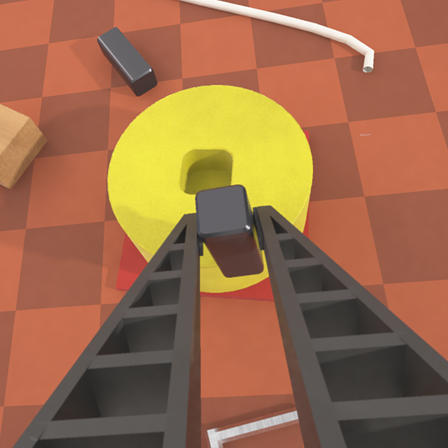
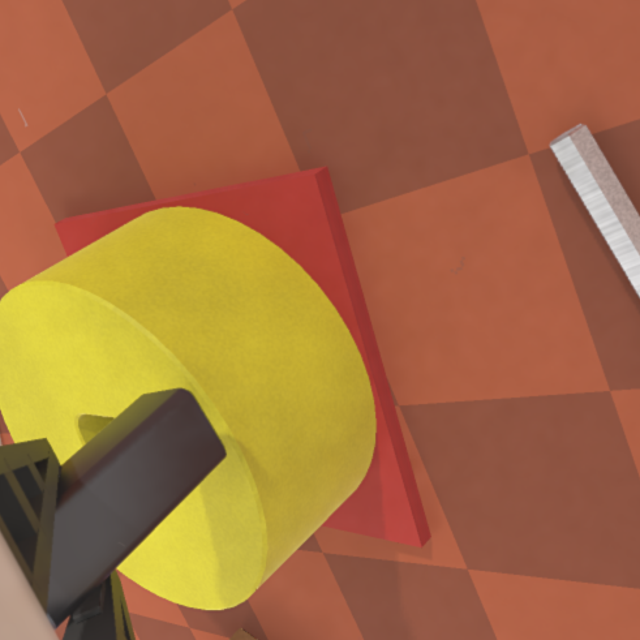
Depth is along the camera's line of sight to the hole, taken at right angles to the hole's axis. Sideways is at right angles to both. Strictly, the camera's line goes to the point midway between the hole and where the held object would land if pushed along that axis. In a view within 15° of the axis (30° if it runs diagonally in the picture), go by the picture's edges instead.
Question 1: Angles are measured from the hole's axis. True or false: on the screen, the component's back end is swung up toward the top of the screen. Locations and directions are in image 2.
False
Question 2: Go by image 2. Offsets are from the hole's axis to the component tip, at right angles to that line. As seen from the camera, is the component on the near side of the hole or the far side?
near
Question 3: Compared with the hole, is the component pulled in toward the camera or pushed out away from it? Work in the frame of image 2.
Pulled in
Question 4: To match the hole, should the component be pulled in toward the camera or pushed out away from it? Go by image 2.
Pushed out
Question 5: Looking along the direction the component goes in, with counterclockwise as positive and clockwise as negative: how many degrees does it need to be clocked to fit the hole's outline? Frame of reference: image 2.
-10°
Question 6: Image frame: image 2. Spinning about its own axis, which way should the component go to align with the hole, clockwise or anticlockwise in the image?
It should go clockwise.
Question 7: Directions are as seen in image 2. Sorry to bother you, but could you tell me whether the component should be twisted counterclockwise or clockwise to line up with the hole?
Clockwise
